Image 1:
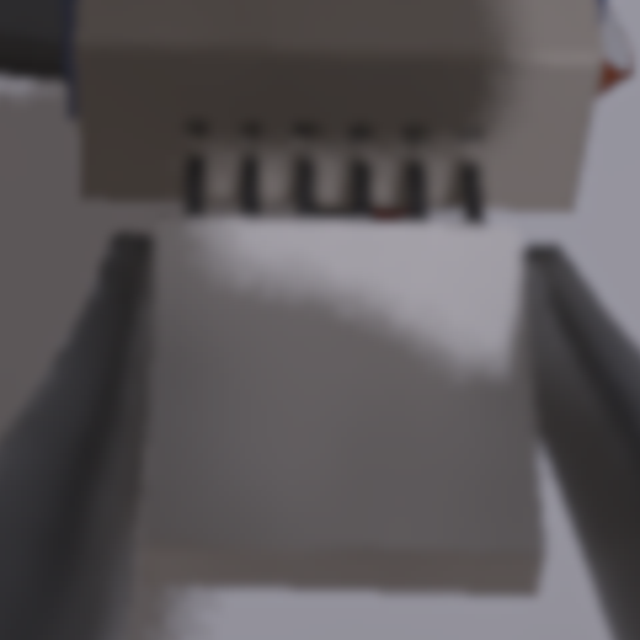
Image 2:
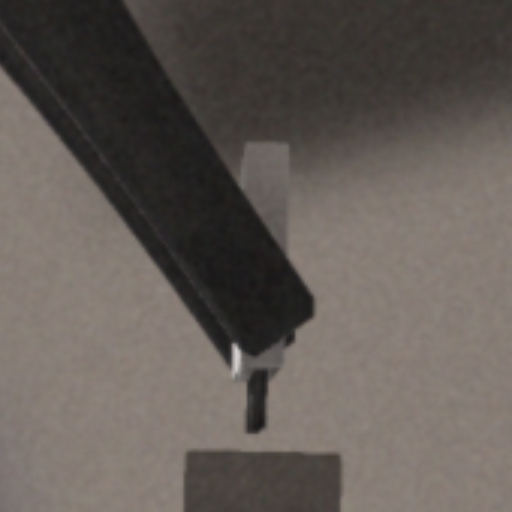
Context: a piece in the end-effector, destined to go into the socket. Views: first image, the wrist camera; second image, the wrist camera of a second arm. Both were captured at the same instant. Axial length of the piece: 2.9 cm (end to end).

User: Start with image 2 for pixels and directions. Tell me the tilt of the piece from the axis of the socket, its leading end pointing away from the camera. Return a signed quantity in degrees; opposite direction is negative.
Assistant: 0

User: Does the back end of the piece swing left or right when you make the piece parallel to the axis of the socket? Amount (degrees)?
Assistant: 0°

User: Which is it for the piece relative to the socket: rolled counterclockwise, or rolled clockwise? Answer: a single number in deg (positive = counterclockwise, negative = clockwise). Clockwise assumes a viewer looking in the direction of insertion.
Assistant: 0
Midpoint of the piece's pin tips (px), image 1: [333, 165]
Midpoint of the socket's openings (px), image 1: [333, 134]
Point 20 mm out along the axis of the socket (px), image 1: [338, 392]
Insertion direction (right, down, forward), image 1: [0.03, -0.71, 0.70]
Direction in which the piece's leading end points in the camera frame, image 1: [0.03, -0.71, 0.70]
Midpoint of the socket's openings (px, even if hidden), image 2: [254, 454]
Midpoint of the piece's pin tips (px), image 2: [255, 431]
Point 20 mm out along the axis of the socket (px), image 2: [259, 274]
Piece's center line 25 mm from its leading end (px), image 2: [260, 206]
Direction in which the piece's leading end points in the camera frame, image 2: [-0.02, 1.00, -0.02]
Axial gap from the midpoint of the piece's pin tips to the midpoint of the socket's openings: 2.6 mm
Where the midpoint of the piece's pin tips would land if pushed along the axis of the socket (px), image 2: [254, 454]
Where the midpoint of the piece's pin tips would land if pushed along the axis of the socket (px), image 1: [333, 134]

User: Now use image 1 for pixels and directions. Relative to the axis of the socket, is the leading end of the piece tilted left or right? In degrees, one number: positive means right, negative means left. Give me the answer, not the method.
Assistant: 0
